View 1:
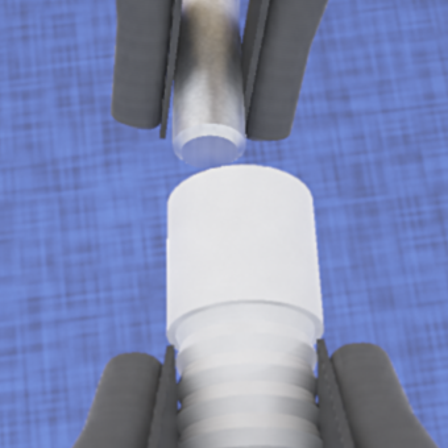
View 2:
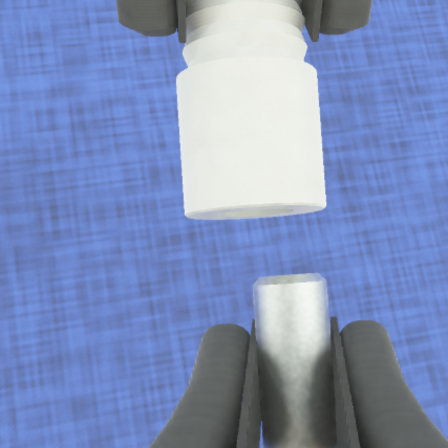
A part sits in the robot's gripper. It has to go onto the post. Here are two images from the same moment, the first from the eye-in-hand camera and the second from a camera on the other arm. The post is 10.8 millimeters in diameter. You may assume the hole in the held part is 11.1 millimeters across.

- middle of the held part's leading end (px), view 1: (240, 205)
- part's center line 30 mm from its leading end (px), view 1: (248, 407)
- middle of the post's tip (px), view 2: (288, 274)
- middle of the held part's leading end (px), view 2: (256, 213)

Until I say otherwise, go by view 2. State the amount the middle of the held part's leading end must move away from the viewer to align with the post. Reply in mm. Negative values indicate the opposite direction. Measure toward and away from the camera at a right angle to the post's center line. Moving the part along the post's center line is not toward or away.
+0.6
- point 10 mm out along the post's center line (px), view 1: (210, 210)
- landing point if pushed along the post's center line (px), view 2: (260, 276)
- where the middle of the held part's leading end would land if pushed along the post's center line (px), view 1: (237, 151)
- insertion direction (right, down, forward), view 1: [-0.04, -0.86, 0.50]
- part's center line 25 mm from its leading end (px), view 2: (244, 44)

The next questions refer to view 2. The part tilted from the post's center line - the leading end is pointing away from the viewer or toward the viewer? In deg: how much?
0°

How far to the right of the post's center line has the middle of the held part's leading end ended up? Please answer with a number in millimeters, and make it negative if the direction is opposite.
-4.1

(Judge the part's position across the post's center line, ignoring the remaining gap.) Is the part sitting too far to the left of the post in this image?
Yes
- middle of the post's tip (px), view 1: (209, 152)
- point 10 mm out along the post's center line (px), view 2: (284, 206)

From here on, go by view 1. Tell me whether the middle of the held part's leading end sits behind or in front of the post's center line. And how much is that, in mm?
0.0 mm
